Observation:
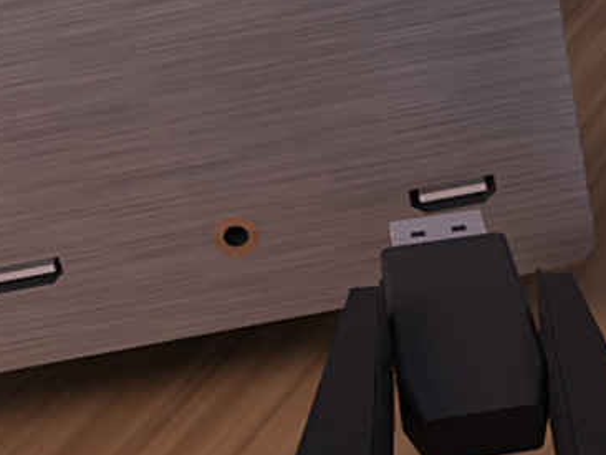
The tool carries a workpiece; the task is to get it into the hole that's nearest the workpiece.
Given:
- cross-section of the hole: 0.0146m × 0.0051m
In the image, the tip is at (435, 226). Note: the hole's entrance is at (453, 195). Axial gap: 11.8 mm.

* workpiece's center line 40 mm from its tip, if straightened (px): (458, 429)
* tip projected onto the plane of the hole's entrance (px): (430, 184)
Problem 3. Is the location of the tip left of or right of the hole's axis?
left
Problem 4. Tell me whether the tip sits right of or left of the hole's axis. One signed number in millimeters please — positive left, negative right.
+3
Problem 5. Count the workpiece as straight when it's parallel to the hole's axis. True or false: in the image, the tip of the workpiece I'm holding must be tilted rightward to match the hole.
True
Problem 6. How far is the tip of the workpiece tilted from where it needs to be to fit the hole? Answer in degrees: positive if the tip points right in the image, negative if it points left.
-4°
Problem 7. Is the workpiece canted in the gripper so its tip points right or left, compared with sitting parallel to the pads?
left
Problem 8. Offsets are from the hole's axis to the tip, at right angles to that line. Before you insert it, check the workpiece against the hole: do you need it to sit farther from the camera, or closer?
Farther
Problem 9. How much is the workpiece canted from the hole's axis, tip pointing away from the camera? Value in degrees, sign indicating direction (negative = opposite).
-1
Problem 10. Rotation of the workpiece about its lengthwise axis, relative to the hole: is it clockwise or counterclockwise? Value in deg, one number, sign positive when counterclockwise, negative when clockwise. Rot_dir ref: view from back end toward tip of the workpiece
-6
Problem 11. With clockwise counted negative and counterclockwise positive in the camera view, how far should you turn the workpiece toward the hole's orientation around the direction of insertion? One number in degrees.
+6°
